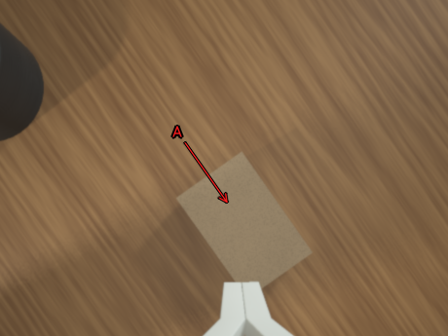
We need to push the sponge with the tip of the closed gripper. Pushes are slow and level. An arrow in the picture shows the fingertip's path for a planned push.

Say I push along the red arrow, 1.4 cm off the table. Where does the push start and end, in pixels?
From [185, 142] to [226, 201]

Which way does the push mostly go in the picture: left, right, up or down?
down

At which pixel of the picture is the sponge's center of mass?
[243, 225]

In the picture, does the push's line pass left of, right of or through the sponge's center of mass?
Through it

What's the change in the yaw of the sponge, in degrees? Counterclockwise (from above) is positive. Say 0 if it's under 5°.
0
